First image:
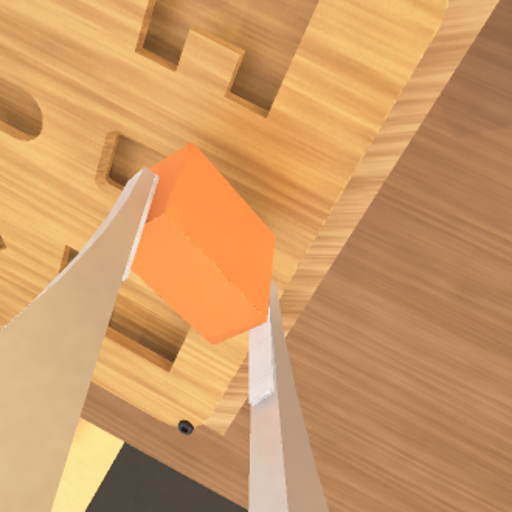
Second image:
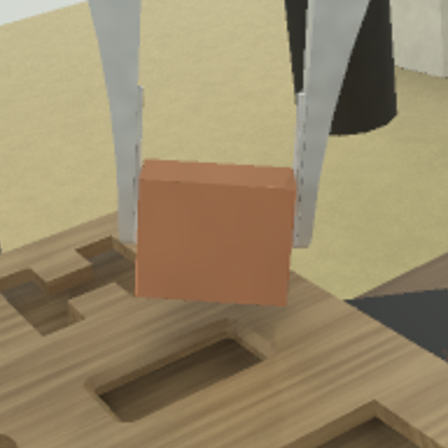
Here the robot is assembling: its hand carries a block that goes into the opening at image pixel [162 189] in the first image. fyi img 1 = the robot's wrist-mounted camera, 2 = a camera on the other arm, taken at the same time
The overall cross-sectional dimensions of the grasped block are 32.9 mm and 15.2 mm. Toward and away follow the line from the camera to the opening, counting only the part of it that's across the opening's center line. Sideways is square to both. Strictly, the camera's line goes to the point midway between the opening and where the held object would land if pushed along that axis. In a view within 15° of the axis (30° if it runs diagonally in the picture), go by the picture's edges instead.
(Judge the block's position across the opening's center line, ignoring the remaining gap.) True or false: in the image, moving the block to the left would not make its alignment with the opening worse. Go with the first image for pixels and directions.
True
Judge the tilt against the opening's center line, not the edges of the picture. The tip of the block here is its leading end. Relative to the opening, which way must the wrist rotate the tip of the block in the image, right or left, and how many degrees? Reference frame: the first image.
Right, 13 degrees
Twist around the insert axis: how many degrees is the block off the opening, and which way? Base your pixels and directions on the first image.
32°, clockwise
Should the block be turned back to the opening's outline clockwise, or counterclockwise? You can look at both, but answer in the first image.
counterclockwise
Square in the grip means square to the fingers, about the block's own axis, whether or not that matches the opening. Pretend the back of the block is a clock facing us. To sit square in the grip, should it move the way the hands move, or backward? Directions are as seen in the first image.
It should move backward, 6°.
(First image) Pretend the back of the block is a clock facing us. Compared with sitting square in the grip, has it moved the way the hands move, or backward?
It has moved the way the hands move, 6°.
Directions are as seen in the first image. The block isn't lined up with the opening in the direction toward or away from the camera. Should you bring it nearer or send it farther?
Farther
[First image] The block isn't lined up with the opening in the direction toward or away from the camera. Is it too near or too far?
Too near
